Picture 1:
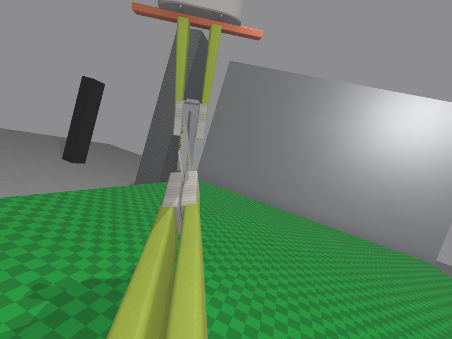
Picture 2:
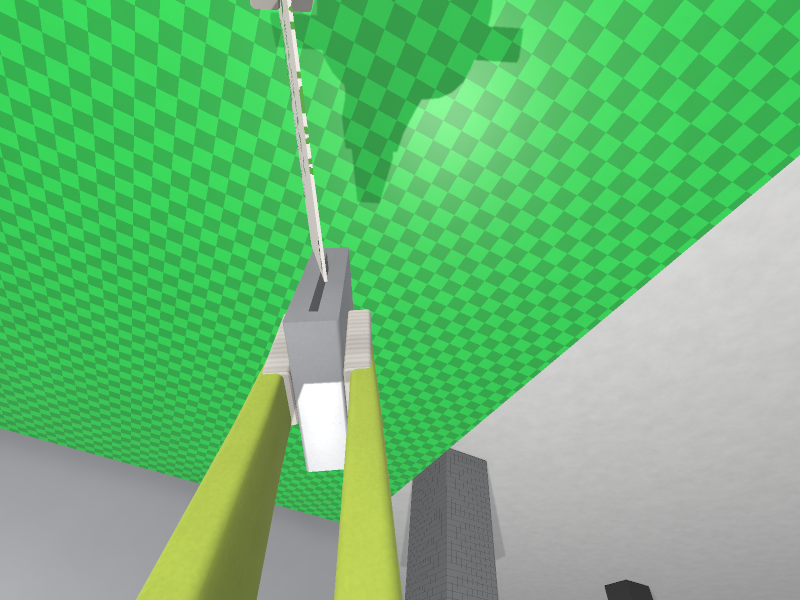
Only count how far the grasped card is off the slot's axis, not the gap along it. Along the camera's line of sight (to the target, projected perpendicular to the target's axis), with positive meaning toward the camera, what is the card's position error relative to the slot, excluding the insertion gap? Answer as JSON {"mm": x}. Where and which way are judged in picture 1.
{"mm": -2.6}
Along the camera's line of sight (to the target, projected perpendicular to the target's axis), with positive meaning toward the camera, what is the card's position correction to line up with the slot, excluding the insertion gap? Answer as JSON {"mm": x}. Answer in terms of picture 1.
{"mm": 2.6}
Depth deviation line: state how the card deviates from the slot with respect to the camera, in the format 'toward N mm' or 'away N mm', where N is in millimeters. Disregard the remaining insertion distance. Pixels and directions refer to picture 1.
away 2.6 mm
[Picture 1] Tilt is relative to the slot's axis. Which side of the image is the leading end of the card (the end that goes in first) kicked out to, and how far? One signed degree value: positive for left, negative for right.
2.4°
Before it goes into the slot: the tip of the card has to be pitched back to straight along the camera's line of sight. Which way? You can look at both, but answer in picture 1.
Away from the lens
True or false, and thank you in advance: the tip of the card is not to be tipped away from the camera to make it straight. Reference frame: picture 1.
False
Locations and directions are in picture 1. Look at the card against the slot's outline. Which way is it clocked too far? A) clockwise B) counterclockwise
B
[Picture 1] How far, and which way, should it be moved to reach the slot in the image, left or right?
1.9 mm left
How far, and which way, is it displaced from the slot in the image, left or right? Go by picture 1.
1.9 mm right
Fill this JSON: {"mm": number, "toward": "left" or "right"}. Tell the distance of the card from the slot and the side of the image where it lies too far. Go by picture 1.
{"mm": 1.9, "toward": "right"}
